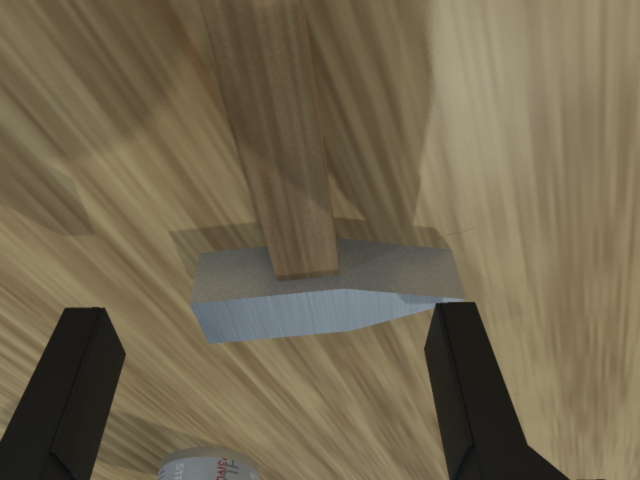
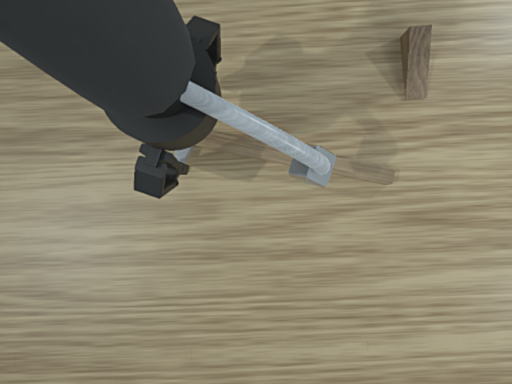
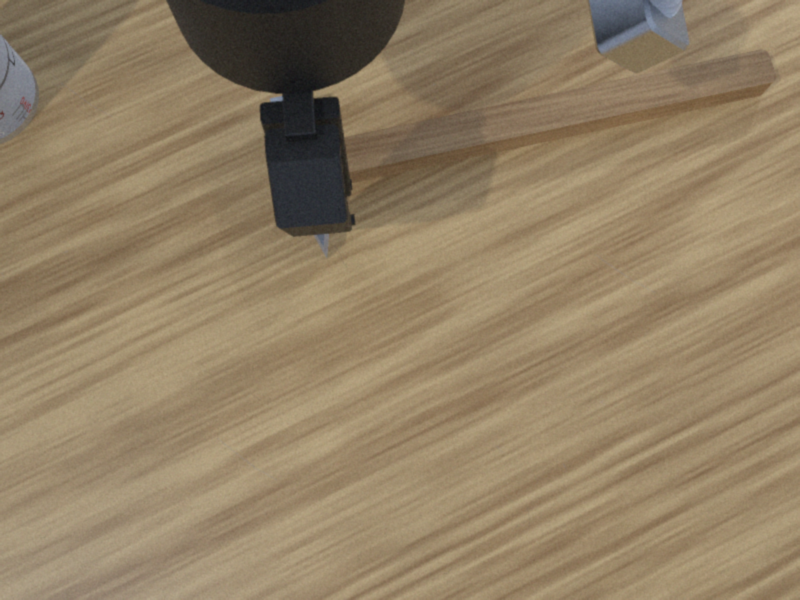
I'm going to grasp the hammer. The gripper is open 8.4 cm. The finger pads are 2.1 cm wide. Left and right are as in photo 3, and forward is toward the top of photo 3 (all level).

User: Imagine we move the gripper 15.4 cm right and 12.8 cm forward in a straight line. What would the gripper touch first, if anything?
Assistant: Nothing
